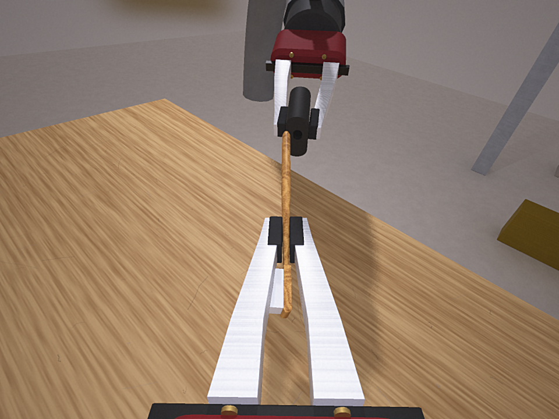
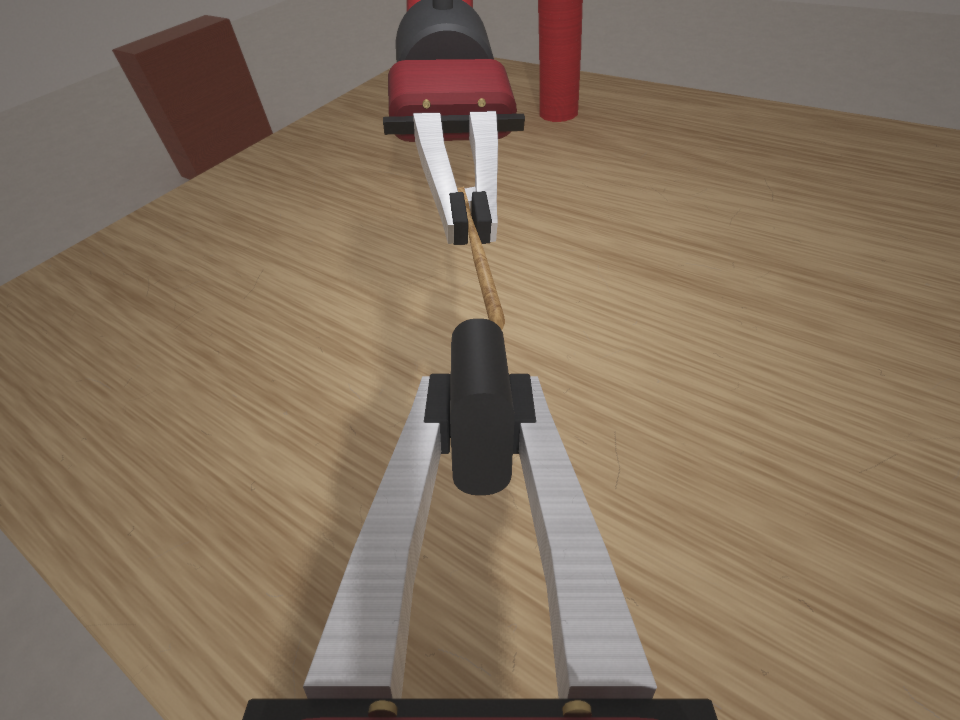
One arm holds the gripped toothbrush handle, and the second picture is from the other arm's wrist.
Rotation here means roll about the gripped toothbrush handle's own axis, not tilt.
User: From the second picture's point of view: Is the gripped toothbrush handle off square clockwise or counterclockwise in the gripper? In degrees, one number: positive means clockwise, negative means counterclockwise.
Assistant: -10

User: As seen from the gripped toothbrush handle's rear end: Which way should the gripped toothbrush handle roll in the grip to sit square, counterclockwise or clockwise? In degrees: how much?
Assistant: 10° counterclockwise

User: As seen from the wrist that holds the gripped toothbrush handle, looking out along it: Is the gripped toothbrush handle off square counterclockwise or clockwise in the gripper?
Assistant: Clockwise

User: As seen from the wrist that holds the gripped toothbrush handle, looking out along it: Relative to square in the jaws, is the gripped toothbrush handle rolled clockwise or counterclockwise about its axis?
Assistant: Clockwise
